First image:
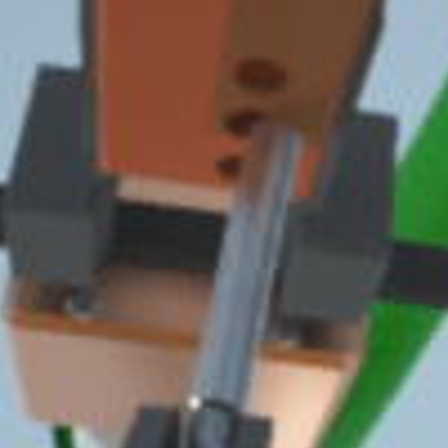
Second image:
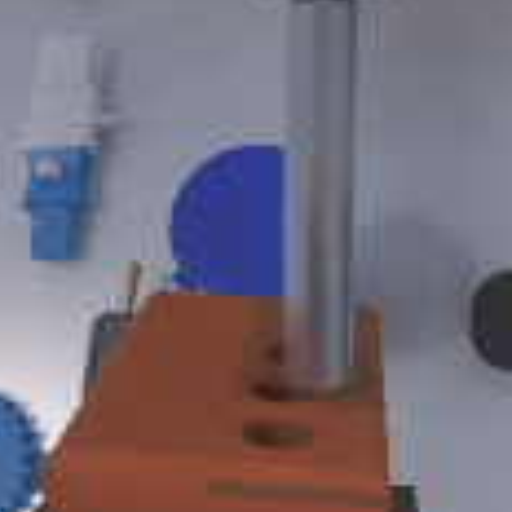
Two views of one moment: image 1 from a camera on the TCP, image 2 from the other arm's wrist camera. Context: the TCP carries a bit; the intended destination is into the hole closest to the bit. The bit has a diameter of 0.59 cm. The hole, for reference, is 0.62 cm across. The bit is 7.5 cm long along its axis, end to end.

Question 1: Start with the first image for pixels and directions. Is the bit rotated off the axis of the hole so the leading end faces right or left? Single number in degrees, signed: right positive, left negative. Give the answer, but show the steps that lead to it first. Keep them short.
Leading end at x=275, y=130
30 mm back along its center line: x=223, y=379
If it were straight, that would be at x=245, y=380
The difference has a component of 21.6 px left
At about 9.87 px/mm, that's 21.6 / 9.87 = 2.2 mm
Its tail end leans asin(2.2 / 30) = 4° that way, so its leading end points right
So: 4
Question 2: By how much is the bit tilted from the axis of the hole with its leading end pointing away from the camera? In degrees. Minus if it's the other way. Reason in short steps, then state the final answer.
If it were straight, the bit would be seen about 57° from end-on
It's seen about 58° from end-on
Its tail end leans 58 - 57 = 1° farther from the camera, so its leading end points closer to the camera
So: -1
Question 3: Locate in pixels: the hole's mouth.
x=250, y=125
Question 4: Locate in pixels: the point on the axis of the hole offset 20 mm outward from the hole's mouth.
x=228, y=284
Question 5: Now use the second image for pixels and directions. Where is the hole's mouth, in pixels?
x=284, y=390
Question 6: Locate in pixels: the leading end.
x=318, y=383
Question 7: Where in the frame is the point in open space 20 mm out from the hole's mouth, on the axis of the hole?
x=301, y=164
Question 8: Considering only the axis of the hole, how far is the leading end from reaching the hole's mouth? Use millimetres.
0.6 mm
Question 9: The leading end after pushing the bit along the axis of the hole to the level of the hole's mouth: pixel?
x=317, y=390
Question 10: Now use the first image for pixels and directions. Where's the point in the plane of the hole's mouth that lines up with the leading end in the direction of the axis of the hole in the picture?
x=276, y=126
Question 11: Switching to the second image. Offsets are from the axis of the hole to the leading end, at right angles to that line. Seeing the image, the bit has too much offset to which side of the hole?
The right
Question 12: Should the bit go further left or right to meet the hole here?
left
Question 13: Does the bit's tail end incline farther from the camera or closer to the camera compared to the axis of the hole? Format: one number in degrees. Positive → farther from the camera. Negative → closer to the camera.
-2
